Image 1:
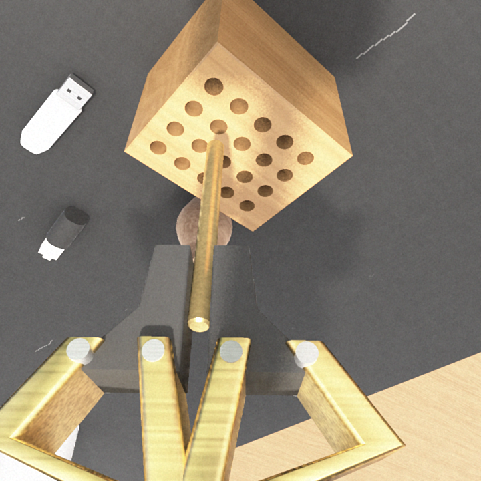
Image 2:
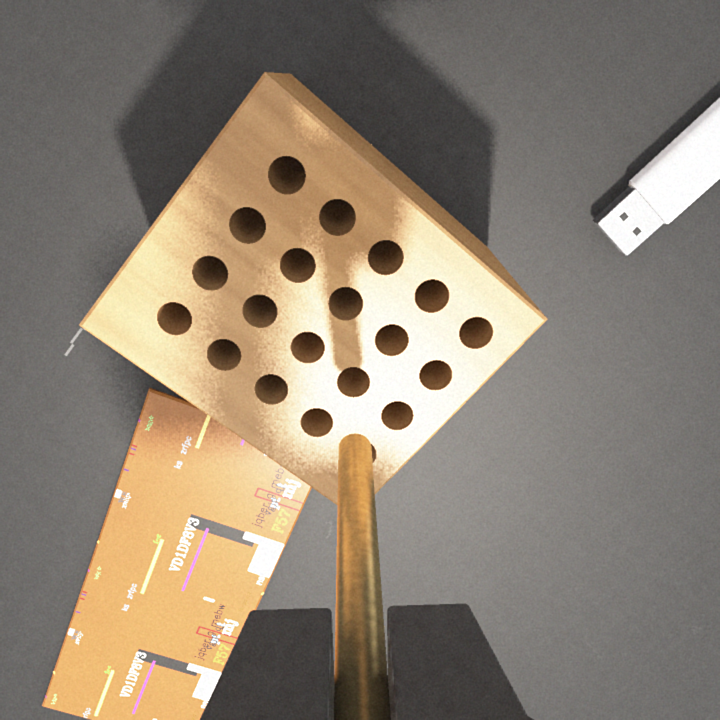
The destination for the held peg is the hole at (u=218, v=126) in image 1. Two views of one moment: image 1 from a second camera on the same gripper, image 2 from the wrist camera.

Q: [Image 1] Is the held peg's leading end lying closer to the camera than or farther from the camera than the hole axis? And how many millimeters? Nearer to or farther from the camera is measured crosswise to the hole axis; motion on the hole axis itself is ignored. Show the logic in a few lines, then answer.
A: Image 1: tip at (215, 145), hole at (218, 126)
Image 2: tip at (354, 446), hole at (353, 382)
Let g be the gap along the axis, d the offset away from image 1's camera, and s the offset to the right in image 1
s ≈ -0.4 mm
In image 1 it looks 6.0 mm out along the axis: 0.56 g + 0.83 d = 6.0
In image 2 it looks 10.7 mm out along the axis: 0.4 g - 0.91 d - 0.11 s = 10.7
Solving: g = 17.0 mm, d = -4.2 mm
Final answer: 4.2 mm closer
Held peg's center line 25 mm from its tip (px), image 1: (210, 197)
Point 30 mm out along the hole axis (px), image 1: (213, 182)
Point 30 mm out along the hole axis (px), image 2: (355, 463)
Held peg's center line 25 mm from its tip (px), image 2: (357, 536)
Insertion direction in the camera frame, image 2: [-0.02, -0.37, 0.93]
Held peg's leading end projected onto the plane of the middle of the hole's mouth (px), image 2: (353, 402)
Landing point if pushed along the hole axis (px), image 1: (218, 116)
